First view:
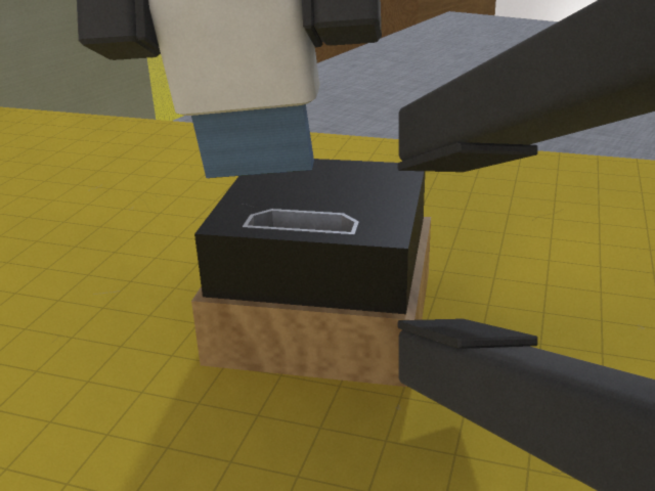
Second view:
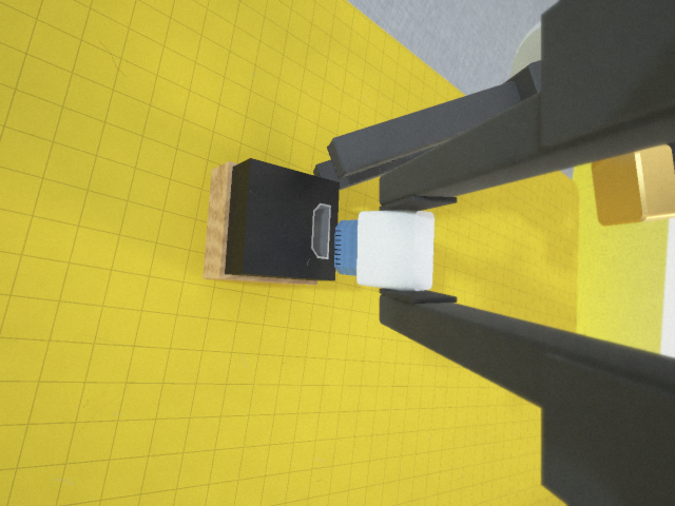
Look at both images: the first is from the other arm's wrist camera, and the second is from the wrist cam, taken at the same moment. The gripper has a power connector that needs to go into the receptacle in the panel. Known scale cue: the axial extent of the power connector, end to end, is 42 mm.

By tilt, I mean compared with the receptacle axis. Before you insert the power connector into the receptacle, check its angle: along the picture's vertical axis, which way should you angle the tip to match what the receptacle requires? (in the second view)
Down
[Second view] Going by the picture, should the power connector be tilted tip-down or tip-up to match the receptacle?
tip-down
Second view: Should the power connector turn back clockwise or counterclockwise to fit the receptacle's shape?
clockwise
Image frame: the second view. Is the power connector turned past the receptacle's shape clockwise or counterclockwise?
counterclockwise
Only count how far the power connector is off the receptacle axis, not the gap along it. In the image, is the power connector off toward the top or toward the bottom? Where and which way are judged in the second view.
Bottom
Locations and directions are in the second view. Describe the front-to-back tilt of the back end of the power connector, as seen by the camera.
Leaning away from the camera
